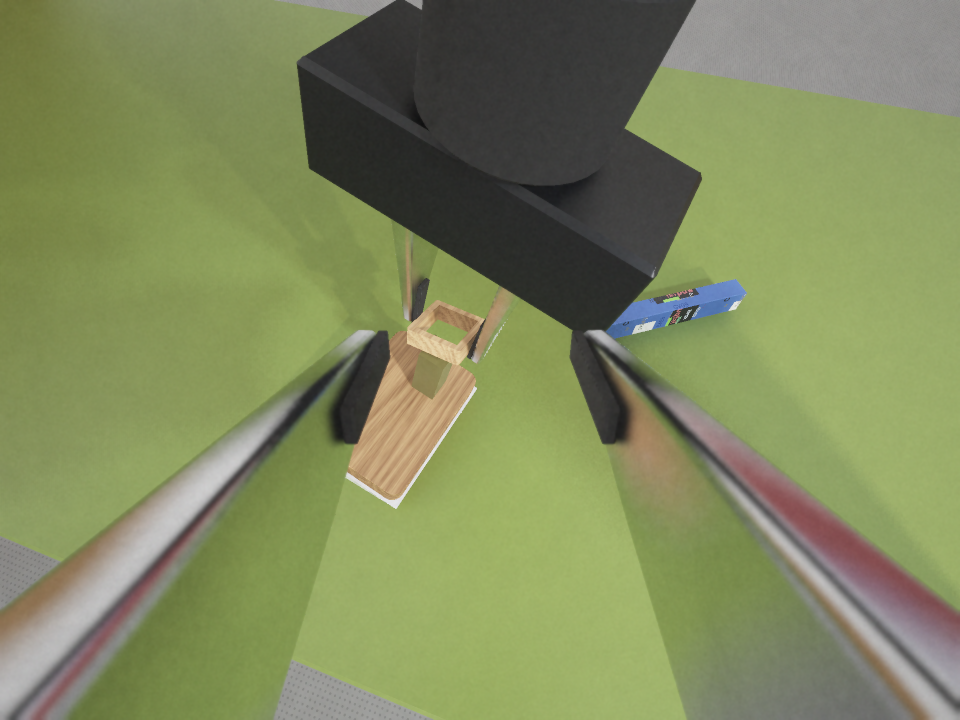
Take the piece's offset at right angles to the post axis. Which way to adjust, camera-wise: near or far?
Near.
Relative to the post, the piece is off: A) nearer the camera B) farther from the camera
B
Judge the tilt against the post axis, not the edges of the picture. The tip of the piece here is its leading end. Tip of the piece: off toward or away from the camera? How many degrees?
Toward, 19°
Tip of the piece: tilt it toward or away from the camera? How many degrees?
Away, 19°
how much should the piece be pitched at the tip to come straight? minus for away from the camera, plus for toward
-19°
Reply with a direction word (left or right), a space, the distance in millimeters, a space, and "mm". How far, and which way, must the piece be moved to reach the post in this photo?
left 1.6 mm
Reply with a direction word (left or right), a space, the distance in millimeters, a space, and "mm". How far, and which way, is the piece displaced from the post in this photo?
right 1.6 mm
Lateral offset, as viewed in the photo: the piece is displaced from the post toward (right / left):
Right
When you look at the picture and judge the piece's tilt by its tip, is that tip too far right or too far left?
The tip is too far right.
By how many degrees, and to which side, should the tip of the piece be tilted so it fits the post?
9° to the left
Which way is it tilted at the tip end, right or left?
right
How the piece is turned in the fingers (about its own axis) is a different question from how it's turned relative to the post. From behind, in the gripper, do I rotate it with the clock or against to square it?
against
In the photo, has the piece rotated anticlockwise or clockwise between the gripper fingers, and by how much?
It has rotated 2° clockwise between the fingers.
